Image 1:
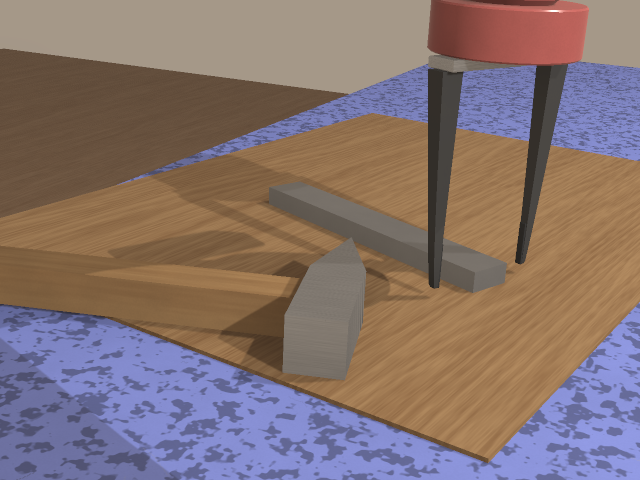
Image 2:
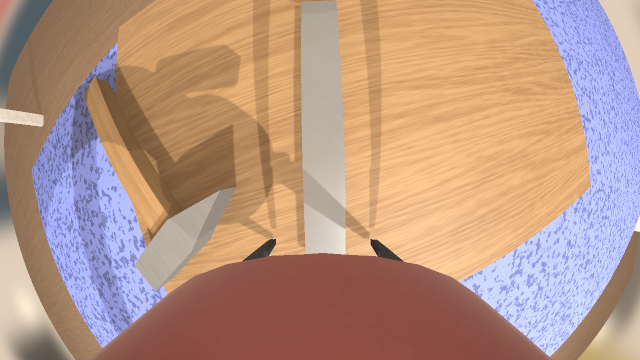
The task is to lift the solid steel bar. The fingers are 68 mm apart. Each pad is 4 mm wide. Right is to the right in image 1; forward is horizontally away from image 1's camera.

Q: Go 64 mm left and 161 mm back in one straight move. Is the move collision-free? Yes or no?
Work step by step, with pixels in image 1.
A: Path of the gripper's tip: [478, 274] to [387, 412]
Height above the table: 6 mm to 6 mm
Nothing is in the way.
Answer: Yes
